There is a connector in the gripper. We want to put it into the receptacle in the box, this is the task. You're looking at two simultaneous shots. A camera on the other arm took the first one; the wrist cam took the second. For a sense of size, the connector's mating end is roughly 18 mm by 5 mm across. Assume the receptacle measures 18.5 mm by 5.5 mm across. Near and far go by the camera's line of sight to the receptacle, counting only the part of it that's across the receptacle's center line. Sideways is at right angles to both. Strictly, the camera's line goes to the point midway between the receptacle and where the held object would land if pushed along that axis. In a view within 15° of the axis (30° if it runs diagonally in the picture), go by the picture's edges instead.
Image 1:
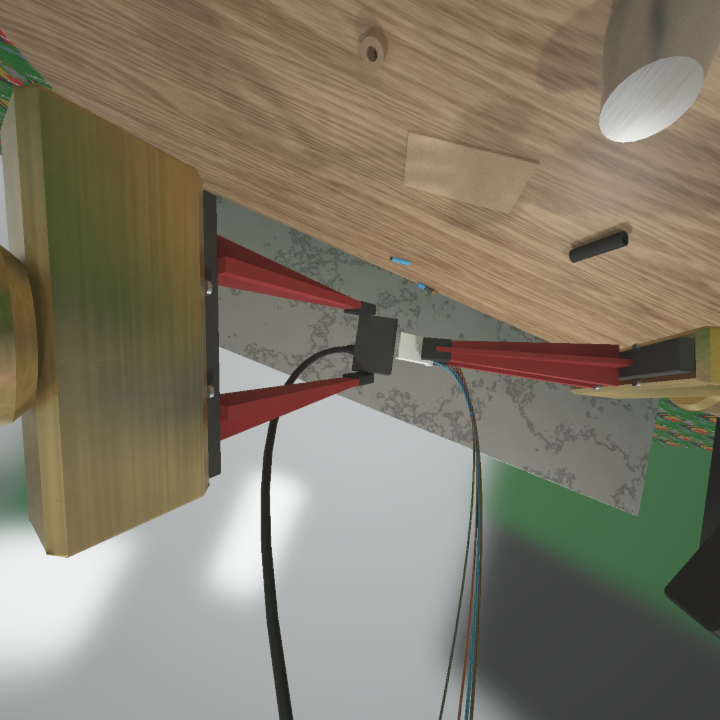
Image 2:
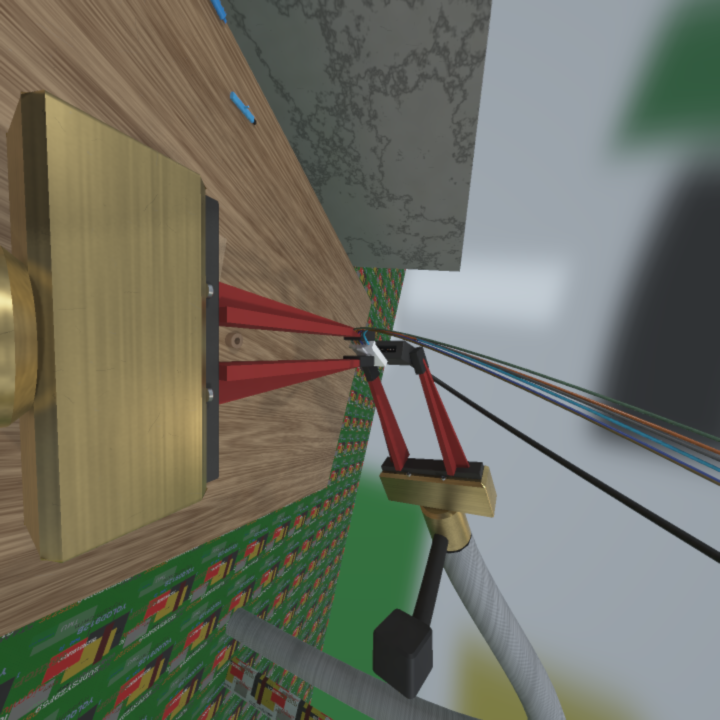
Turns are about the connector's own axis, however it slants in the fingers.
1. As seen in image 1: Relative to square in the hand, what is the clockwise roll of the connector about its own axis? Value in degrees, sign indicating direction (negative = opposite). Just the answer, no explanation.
-0.1
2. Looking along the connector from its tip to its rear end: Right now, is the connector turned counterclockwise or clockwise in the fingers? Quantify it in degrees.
Counterclockwise, 0.1°
